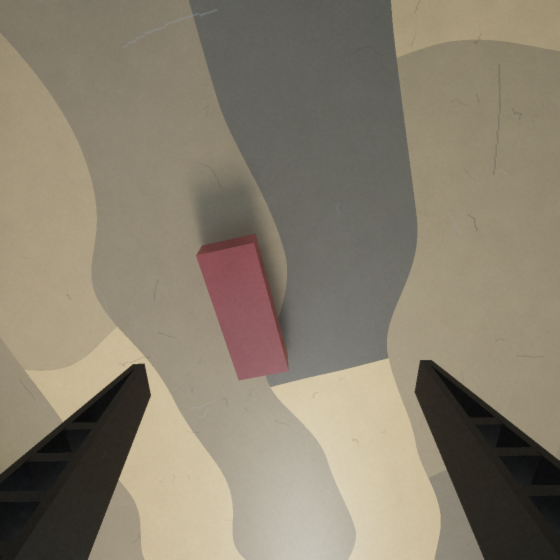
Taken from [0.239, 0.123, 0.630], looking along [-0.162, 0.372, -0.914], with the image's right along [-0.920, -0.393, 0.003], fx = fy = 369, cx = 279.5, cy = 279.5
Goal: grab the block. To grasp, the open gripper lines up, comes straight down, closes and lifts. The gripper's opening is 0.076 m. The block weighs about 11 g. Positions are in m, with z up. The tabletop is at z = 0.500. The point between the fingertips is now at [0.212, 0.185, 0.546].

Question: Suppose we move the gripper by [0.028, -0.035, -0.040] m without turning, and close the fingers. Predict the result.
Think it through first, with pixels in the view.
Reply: Open fingertips: [131, 198] and [358, 195]
Their height above the table: 0.006 m
Way in: clear.
Between the pads: nothing. They close 0.009 m to the side of it.
Answer: The fingers miss it, and close on air.

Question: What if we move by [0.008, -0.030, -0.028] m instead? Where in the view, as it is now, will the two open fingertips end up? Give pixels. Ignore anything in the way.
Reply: [175, 245] and [413, 241]

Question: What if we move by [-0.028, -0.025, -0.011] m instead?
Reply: [274, 322] and [529, 319]
